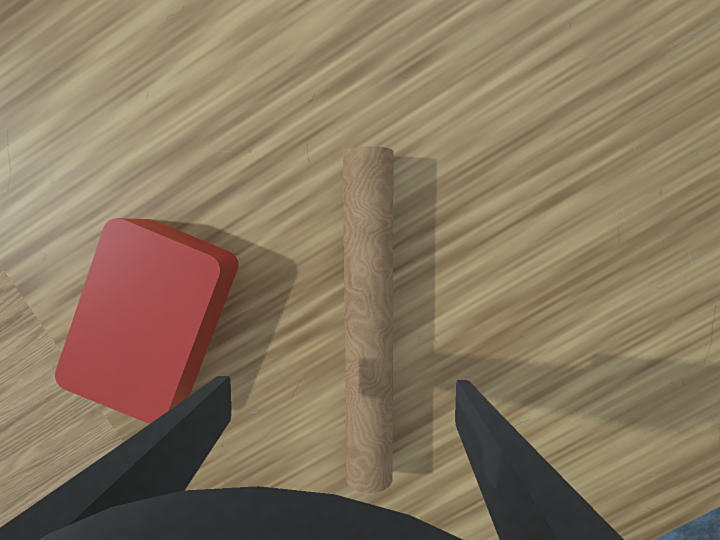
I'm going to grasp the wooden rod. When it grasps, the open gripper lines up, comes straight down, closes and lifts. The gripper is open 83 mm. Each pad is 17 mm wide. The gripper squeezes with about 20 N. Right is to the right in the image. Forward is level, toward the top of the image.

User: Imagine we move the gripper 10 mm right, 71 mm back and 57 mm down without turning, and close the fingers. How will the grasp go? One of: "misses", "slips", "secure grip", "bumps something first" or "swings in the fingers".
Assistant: secure grip
